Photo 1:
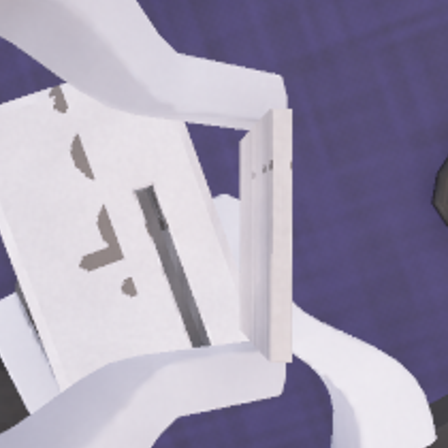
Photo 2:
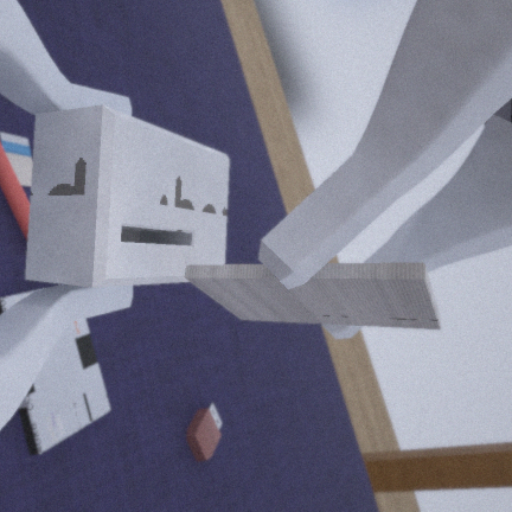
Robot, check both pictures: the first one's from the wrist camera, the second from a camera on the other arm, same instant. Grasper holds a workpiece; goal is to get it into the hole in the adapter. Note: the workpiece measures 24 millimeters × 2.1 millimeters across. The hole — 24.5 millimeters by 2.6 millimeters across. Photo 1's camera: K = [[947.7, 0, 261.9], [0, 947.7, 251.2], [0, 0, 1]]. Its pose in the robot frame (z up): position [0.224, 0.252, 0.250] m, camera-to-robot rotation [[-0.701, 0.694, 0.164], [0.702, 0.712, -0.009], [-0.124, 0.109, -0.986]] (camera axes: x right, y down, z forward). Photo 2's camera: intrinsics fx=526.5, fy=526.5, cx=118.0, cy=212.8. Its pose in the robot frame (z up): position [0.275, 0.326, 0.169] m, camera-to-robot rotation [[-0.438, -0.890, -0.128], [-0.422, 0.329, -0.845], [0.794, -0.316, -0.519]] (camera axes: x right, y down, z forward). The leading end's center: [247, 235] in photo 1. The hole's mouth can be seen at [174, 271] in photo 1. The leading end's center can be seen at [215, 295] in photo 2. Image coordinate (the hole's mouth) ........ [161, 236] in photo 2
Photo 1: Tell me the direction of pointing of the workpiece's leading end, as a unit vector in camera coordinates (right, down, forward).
[-0.12, -0.02, 0.99]
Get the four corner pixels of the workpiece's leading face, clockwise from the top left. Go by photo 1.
[239, 141], [255, 141], [255, 329], [239, 329]
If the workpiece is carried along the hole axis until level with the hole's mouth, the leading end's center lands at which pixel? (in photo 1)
[234, 236]
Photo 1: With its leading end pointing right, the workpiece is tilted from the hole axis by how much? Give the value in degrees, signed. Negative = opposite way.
5
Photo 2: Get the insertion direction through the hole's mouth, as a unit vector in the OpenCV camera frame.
[-0.81, -0.01, 0.58]
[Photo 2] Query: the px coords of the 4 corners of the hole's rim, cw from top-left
[123, 225], [193, 232], [193, 245], [122, 241]
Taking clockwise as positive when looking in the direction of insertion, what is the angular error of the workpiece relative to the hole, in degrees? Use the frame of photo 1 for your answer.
20°
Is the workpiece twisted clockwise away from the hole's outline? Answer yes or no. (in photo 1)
Yes
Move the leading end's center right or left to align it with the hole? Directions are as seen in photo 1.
left
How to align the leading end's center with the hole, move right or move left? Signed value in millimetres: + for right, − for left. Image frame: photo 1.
-8
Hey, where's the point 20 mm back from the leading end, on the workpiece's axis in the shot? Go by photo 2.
[340, 297]
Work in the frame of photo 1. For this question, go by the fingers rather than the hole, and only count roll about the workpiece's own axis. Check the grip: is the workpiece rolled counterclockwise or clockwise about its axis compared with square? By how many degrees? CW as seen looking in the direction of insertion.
0 degrees
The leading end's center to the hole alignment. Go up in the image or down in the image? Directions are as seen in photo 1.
down
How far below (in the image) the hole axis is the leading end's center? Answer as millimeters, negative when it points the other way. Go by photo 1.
-5
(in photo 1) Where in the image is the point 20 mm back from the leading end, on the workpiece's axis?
[266, 235]
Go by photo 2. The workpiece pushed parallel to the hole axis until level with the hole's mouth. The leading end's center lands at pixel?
[164, 289]
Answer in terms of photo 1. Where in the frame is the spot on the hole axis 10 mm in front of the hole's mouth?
[183, 274]
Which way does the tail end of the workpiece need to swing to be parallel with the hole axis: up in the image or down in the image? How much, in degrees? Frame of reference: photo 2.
5 degrees down
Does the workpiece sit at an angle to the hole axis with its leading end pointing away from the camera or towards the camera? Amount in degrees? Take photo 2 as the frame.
1 degree towards
